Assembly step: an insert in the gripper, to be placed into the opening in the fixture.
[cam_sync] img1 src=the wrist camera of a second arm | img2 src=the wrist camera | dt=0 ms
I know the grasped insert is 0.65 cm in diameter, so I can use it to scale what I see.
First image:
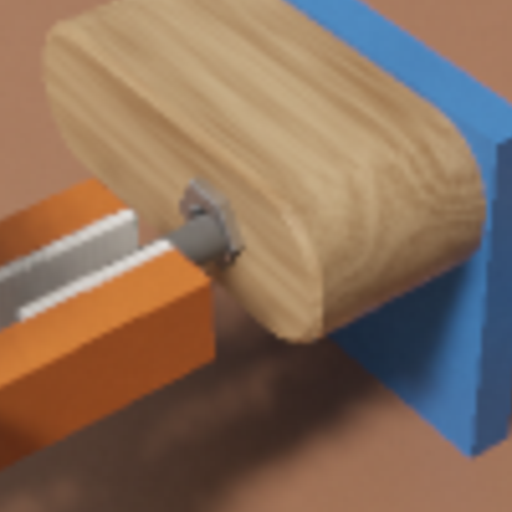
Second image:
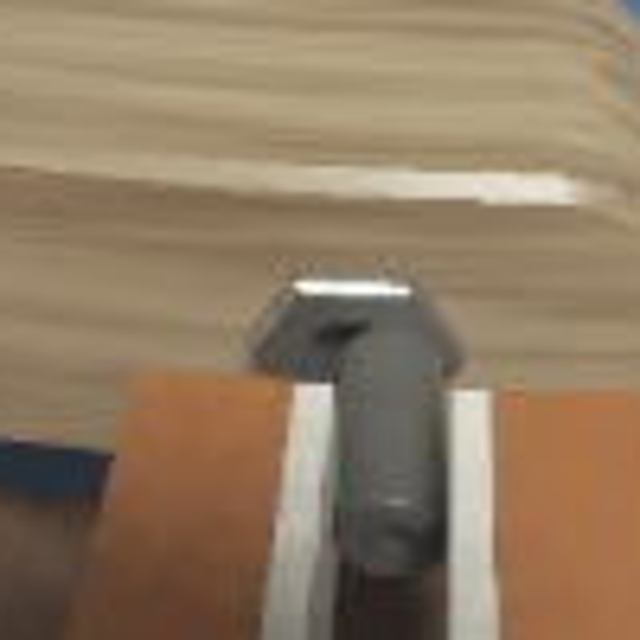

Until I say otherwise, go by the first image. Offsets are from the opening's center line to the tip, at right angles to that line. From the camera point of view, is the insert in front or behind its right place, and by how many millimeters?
In front, 1.6 mm
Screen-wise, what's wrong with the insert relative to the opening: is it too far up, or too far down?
It's too far down on the screen.
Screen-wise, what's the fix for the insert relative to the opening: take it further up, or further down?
Take it further up on the screen.
